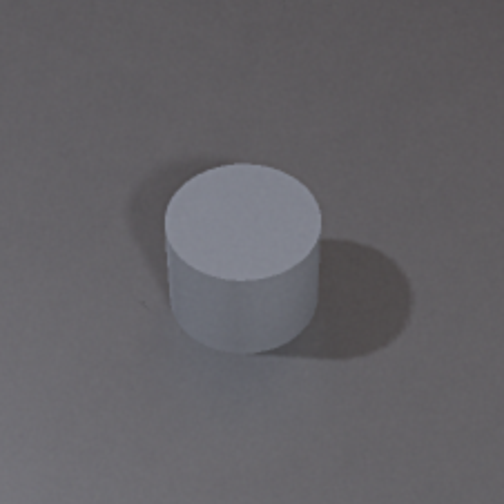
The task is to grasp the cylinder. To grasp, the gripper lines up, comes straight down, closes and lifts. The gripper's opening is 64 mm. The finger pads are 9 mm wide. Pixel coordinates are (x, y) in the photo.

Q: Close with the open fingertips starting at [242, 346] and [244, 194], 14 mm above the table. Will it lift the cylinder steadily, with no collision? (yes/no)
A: yes
